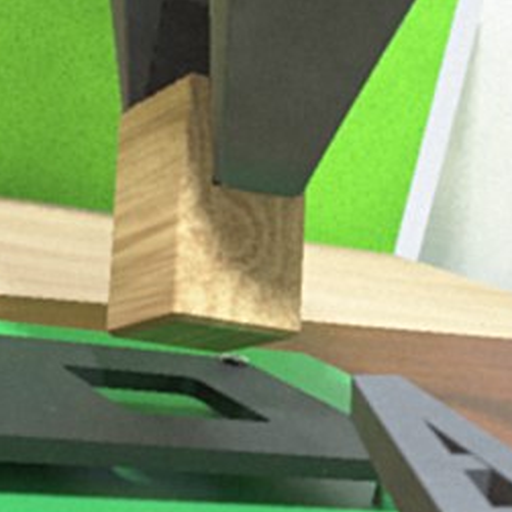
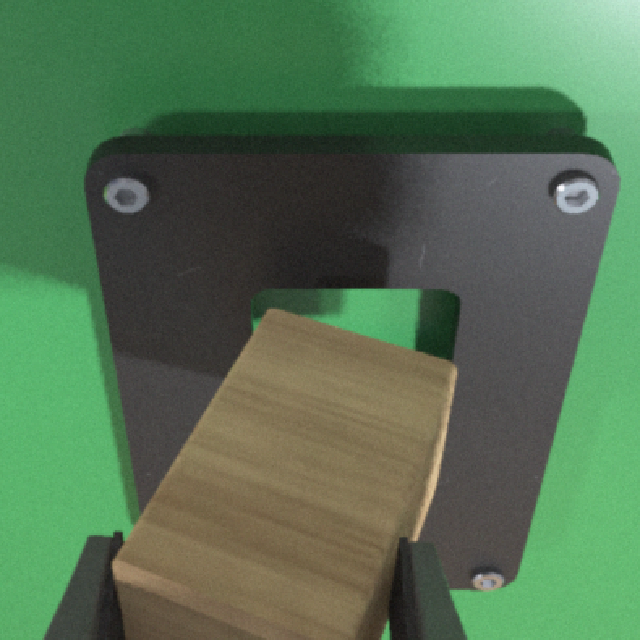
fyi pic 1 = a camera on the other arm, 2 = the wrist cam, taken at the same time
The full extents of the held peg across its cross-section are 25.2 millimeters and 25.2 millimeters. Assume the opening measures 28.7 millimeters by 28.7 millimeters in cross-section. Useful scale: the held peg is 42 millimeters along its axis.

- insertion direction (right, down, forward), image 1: [-0.19, 0.95, 0.23]

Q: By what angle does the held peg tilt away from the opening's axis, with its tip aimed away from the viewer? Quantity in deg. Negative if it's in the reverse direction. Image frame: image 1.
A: -20.0
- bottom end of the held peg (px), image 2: (356, 395)
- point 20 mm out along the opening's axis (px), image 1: (189, 281)
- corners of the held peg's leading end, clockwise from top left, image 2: (278, 309), (450, 361), (430, 476), (276, 423)
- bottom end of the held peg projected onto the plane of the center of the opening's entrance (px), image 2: (353, 337)
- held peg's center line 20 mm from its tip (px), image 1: (206, 226)
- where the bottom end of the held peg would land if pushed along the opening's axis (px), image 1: (188, 394)

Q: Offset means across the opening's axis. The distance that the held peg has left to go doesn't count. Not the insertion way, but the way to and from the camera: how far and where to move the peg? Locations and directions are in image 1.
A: 3 mm closer to the camera
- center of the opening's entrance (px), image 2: (352, 360)
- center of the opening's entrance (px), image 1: (164, 392)
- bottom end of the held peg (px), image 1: (200, 338)
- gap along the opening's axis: 1.0 cm
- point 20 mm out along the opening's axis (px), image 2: (358, 478)

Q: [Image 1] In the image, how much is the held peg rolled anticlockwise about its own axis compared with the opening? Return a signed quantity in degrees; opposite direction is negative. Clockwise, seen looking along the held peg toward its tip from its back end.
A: -1.1
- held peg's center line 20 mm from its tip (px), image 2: (300, 513)

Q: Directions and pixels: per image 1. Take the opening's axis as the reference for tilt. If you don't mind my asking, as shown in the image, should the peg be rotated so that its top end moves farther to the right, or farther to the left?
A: Its top end should move 9.2° farther to the right.

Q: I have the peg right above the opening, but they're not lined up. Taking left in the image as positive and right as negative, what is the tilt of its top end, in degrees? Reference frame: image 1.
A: 9.2°
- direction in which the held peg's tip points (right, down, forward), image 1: [-0.06, 0.99, -0.12]

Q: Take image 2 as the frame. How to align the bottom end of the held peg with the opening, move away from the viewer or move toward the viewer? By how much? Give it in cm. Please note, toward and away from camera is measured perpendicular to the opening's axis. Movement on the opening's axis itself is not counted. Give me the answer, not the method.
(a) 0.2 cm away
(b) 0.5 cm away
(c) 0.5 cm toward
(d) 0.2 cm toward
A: b

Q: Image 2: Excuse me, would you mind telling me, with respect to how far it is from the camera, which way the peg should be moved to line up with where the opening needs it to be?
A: Farther from the camera

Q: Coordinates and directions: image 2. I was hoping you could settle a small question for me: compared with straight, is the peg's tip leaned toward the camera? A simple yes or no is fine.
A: No
